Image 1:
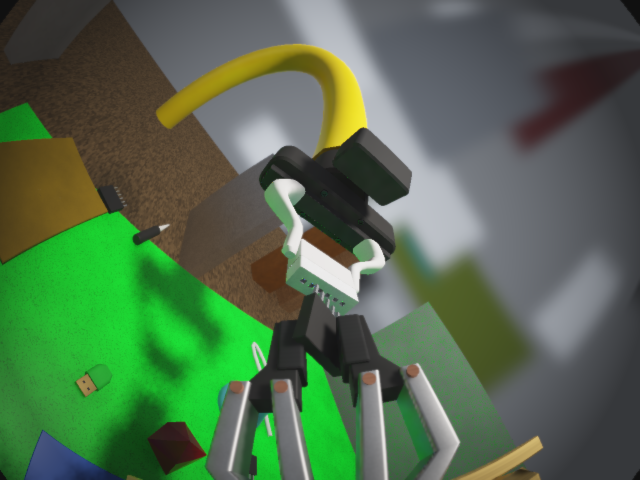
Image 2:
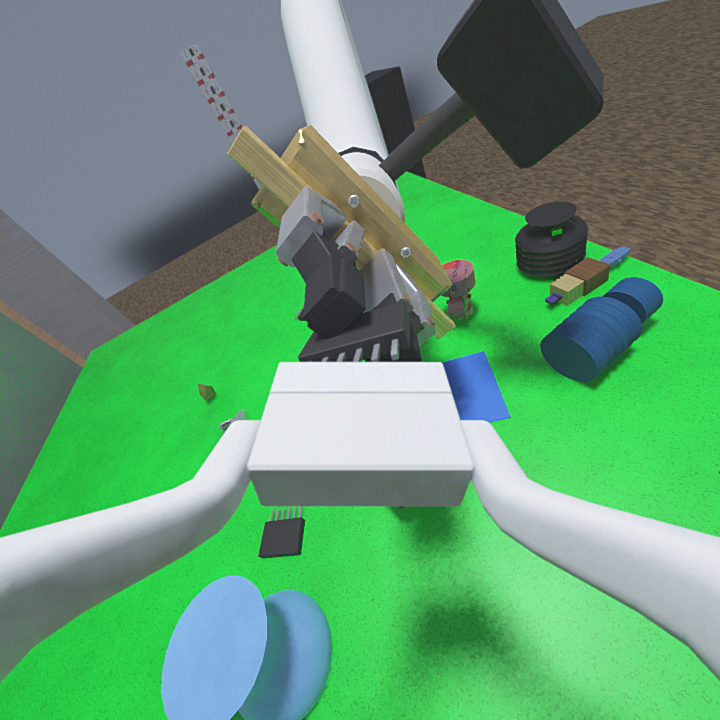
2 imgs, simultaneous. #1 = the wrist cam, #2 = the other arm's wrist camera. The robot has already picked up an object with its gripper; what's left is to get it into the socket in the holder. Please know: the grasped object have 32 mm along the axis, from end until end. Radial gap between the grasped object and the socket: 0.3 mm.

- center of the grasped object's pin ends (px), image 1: x=330, y=303
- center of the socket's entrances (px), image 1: x=323, y=293
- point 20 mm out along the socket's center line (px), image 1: x=326, y=322
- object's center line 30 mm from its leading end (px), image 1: x=321, y=354
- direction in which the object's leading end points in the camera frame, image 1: [0.15, -0.53, 0.84]
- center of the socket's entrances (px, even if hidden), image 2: x=360, y=383
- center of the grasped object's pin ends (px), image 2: x=346, y=369
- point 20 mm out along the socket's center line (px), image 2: x=360, y=337
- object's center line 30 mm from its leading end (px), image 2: x=361, y=324
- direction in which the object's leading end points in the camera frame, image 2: [-0.12, 0.48, -0.87]
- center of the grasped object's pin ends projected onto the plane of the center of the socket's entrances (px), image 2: x=345, y=382
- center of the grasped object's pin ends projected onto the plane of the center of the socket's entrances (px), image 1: x=329, y=296

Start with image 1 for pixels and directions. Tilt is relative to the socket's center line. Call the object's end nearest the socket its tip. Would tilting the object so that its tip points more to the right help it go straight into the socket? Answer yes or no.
no

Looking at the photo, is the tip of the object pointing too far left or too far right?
It's pointing too far right.

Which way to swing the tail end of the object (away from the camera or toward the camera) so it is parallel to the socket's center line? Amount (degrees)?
toward, 1°

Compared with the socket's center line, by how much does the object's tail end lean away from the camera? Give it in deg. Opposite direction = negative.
1

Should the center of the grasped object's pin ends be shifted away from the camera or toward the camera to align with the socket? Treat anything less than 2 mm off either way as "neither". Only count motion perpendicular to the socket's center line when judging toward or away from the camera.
toward

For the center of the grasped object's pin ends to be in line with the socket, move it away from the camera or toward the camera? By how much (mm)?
toward, 2.5 mm

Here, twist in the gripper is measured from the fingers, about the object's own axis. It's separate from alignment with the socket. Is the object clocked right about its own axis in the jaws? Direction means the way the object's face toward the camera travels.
no

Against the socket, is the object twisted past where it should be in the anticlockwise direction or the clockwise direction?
clockwise

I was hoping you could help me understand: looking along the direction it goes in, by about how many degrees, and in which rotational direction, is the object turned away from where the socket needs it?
20° clockwise
